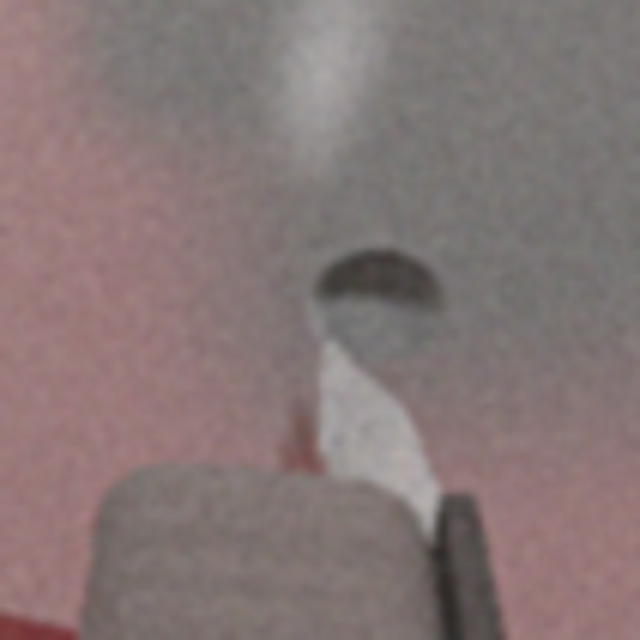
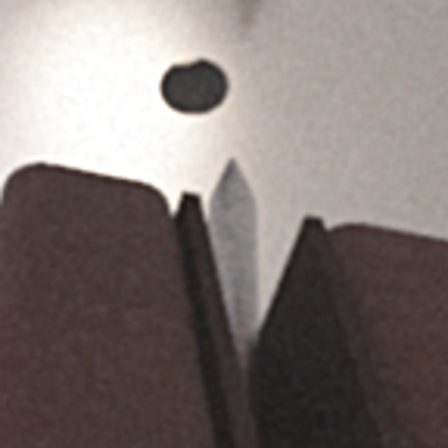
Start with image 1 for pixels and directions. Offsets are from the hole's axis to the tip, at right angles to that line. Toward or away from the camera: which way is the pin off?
Toward the camera

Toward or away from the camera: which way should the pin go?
Away from the camera

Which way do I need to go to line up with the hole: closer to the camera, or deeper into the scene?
Deeper into the scene.

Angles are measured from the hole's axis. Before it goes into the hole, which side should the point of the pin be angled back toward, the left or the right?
It should be angled back toward the right.

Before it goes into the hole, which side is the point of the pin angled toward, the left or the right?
It's angled toward the left.

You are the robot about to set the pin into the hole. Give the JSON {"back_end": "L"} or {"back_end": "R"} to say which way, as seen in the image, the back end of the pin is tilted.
{"back_end": "R"}

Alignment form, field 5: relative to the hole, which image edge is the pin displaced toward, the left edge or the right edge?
Left edge

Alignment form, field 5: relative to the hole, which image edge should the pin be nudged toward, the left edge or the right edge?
Right edge
